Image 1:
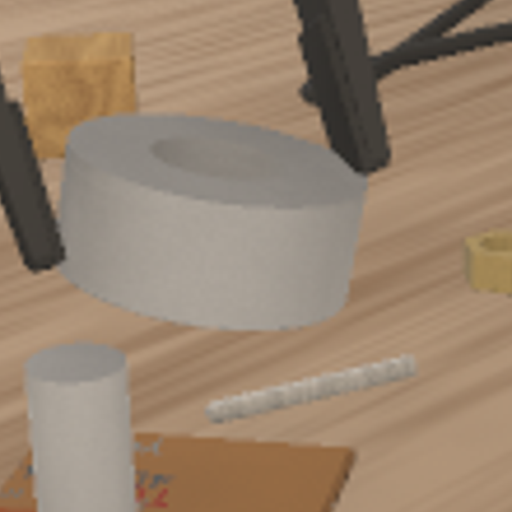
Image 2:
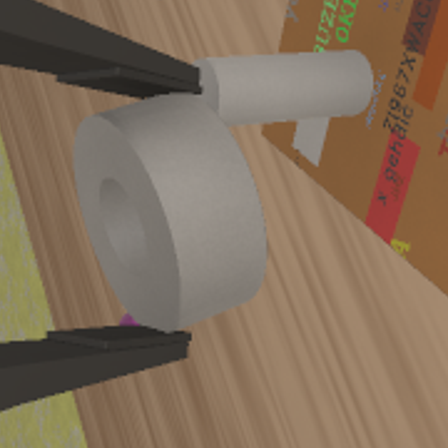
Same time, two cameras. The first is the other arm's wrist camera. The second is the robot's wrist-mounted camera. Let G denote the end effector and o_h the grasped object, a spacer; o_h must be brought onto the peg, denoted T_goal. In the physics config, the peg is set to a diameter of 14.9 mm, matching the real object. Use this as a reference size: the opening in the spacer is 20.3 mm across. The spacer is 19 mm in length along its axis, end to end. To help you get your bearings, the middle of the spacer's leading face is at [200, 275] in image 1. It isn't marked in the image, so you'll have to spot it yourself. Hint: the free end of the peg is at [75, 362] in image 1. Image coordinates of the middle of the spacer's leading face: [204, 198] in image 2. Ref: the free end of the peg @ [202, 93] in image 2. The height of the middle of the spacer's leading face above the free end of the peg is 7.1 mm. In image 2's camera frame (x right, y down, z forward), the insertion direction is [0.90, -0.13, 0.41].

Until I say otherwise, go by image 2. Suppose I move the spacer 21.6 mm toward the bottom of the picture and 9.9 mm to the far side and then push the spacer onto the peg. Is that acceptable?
Not yet. That move goes the wrong way. Swing the spacer's rear end 11° toward the top of the picture, pivoting on its leading end. Shift the spacer 21.6 mm toward the top of the picture and 9.9 mm to the far side. Then push it straight on.

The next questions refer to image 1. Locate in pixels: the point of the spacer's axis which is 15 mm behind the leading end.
[215, 180]

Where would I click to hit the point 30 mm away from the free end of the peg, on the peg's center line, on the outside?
[60, 165]

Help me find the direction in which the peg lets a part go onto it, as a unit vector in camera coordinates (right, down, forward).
[0.03, 0.92, 0.40]

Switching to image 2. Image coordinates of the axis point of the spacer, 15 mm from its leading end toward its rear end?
[138, 221]

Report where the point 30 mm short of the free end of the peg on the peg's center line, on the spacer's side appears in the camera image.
[69, 103]

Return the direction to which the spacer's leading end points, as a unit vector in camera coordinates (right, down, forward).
[0.88, -0.31, 0.37]

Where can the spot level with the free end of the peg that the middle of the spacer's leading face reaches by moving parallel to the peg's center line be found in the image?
[234, 194]

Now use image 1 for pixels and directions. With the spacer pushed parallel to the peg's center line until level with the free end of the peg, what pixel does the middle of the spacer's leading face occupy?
[202, 319]
